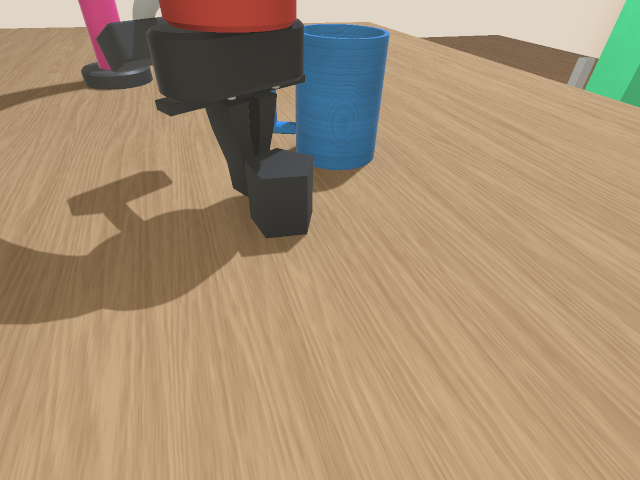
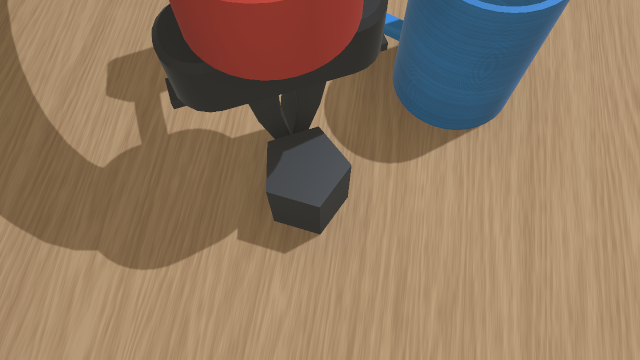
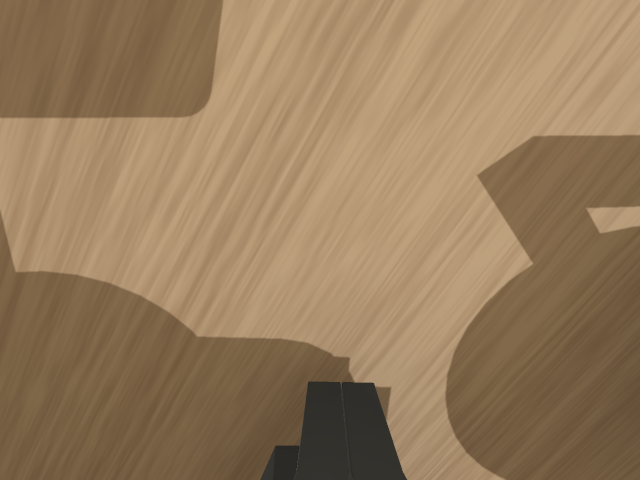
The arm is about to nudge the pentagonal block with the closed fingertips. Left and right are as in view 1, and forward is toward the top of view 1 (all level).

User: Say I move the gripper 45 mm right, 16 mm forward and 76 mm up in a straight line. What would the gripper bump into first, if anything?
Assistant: The pentagonal block
